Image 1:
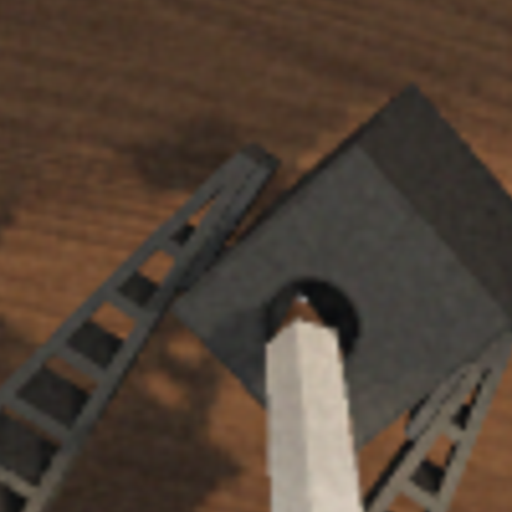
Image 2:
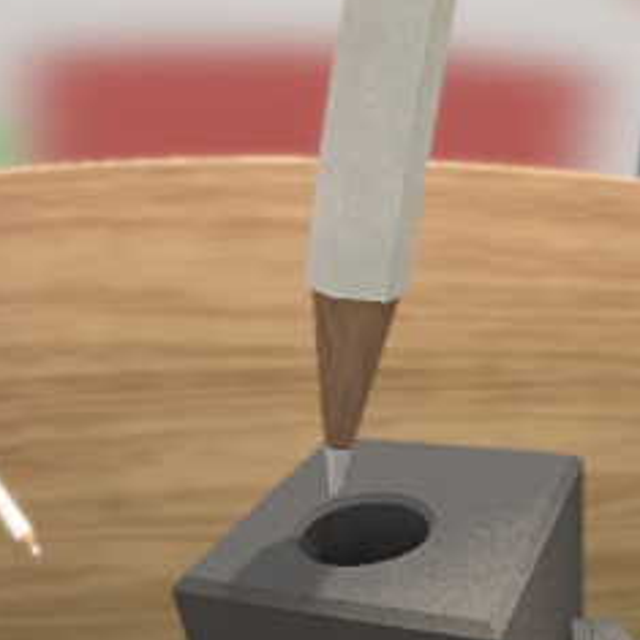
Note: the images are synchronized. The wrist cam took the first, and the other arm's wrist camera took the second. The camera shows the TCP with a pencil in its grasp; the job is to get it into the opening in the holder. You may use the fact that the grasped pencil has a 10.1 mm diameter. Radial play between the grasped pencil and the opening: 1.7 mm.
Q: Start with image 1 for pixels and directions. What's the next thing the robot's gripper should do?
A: Tilt the pencil's tail end 11 degrees to the left and 5 degrees toward the top of the picture, pivoting on its leading end. Shift the pencil 5 mm toward the bottom of the picture. Then push it straight in.
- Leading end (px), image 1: [299, 298]
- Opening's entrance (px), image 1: [309, 327]
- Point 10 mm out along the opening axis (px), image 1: [297, 347]
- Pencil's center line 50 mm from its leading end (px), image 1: [312, 448]
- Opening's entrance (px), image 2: [363, 526]
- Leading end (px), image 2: [334, 492]
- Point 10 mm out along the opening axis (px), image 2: [351, 438]
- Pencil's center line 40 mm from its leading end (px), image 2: [382, 103]
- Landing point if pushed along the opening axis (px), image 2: [337, 511]
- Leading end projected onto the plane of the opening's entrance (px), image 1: [302, 294]
